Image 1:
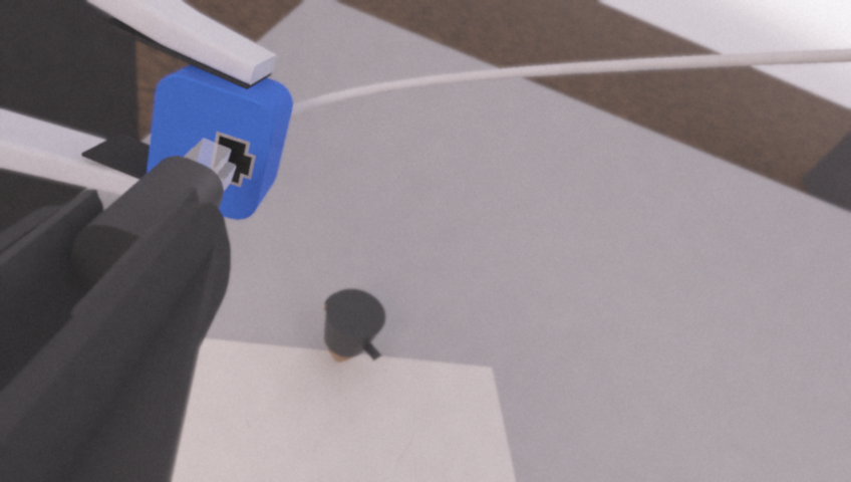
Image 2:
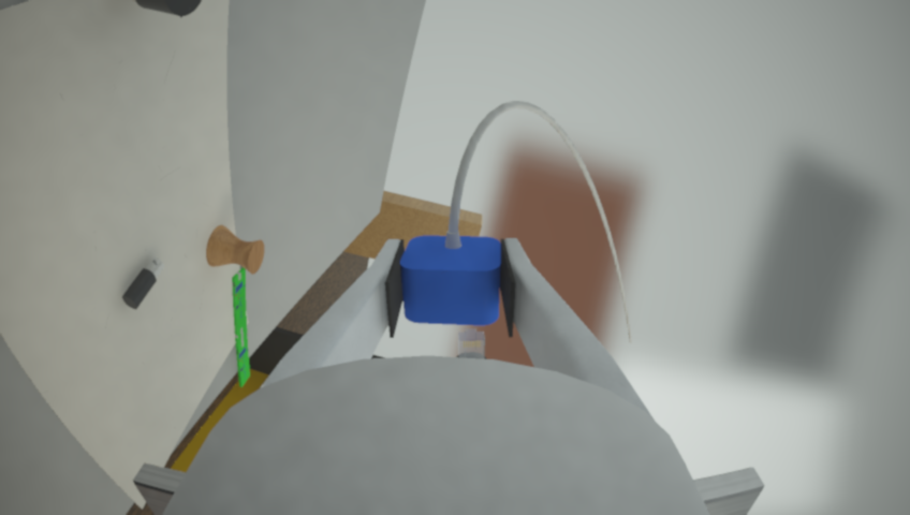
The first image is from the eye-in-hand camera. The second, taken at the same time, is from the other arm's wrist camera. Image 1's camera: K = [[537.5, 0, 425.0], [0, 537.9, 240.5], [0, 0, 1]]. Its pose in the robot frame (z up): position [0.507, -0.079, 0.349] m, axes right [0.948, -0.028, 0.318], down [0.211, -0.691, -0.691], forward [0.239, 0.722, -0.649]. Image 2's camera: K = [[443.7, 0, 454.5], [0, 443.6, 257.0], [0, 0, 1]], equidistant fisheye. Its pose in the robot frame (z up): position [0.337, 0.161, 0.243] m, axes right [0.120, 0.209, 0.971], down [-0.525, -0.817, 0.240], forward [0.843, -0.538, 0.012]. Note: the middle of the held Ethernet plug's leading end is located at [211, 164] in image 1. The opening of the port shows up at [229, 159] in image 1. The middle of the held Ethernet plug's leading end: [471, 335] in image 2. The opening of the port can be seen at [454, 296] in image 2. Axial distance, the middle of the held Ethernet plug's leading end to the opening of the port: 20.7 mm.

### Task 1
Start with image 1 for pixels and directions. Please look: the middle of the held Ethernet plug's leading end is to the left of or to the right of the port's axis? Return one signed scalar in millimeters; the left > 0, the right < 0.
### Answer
-3.6

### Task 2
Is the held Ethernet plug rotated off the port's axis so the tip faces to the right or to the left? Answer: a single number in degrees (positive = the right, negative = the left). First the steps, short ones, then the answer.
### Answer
Tip at [211, 164]
10 mm back along its center line: [196, 180]
If it were straight, that would be at [195, 180]
The difference has a component of 0.7 px to the right
At about 4.46 px/mm, that's 0.7 / 4.46 = 0.2 mm
Its rear end leans asin(0.2 / 10) = 1° that way, so its tip points to the left
=> -1

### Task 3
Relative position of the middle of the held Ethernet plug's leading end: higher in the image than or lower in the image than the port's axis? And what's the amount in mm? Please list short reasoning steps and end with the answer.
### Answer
Tip at [211, 164], port at [229, 159]
Gap along the axis ≈ 20.7 mm
Pushed straight in, it lands at [238, 137]
Its miss has a component of 22.8 px toward the top of the picture
Scale that way ≈ 3.52 px/mm
Offset = 22.8 / 3.52 = 6.5 mm
=> higher, 6.5 mm

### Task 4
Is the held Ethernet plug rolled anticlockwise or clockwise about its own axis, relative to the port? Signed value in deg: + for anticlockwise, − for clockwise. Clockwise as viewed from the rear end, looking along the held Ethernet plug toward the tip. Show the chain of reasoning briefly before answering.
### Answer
Across its tip, its midline runs from [193, 156] to [229, 171]
Matched to the port, that would run from [192, 158] to [229, 169]
So it's rolled about 6° clockwise
=> -6
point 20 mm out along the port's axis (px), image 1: [202, 187]
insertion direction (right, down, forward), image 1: [0.00, -0.48, 0.88]
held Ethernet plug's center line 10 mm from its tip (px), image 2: [471, 352]
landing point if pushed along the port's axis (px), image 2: [471, 295]
